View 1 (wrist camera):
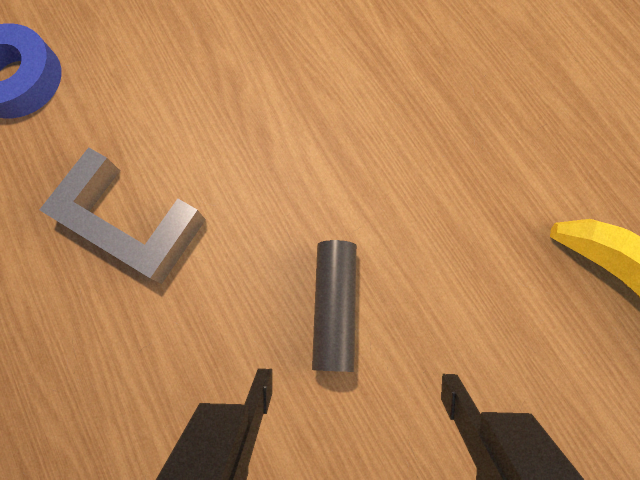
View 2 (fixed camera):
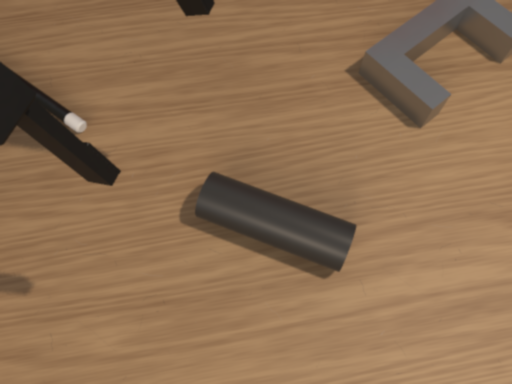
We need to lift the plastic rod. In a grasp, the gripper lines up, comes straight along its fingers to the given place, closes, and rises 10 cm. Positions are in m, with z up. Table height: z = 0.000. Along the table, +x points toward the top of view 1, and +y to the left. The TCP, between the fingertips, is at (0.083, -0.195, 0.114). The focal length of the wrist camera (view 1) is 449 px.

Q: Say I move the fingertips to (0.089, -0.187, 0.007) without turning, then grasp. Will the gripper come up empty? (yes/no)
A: no

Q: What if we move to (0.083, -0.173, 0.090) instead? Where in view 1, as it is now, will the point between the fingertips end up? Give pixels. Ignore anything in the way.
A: (302, 381)

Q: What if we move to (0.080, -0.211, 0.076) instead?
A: (386, 387)
